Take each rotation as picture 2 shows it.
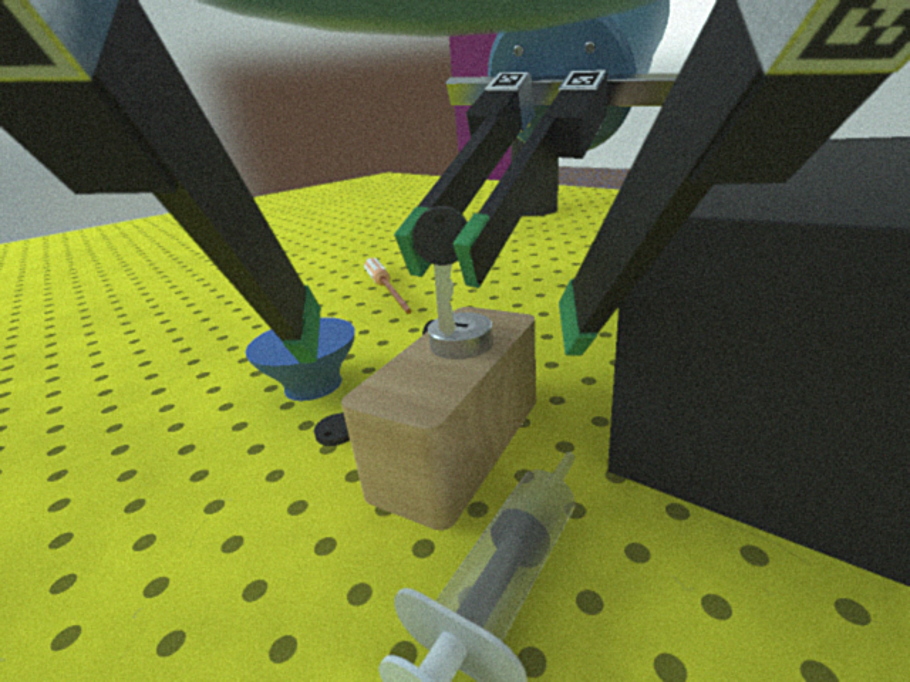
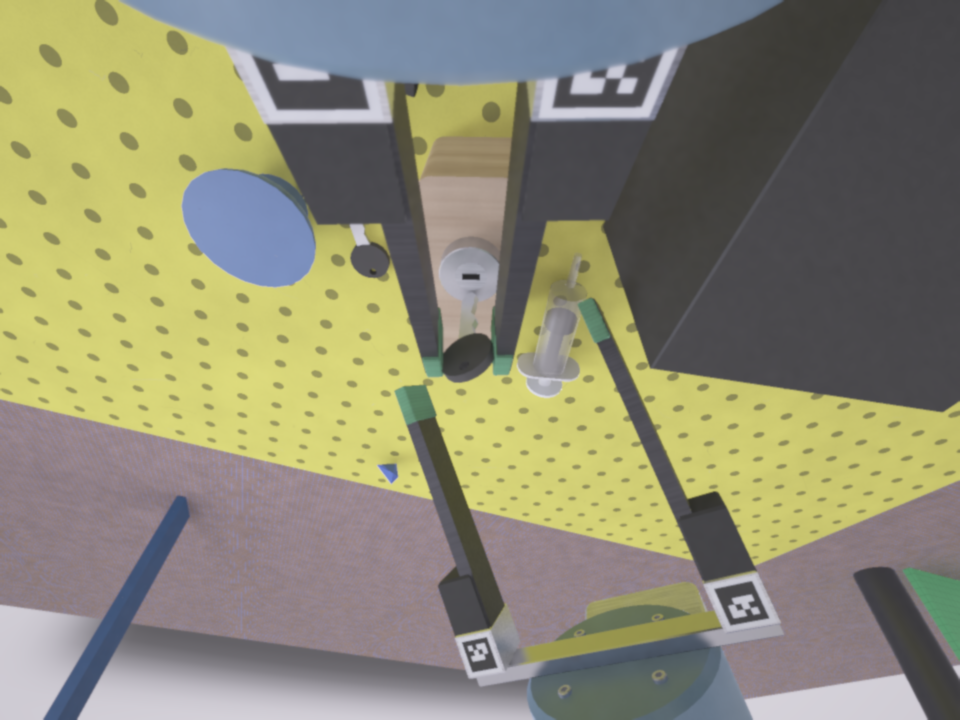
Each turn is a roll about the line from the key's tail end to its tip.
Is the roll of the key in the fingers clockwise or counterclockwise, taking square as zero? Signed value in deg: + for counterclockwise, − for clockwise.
27
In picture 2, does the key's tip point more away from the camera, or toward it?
Away
